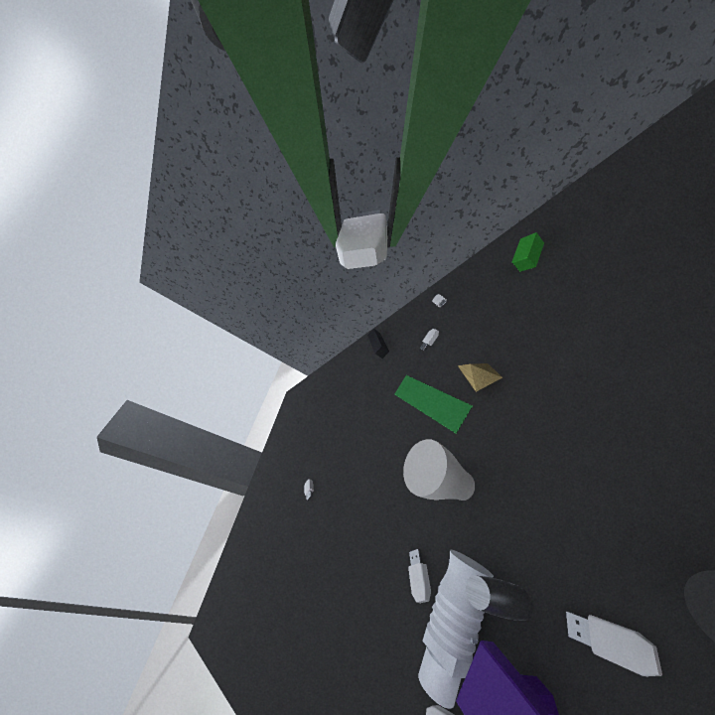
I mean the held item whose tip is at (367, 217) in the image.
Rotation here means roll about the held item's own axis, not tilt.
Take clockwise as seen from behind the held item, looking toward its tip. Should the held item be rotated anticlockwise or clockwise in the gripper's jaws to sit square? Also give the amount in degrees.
clockwise, 9°
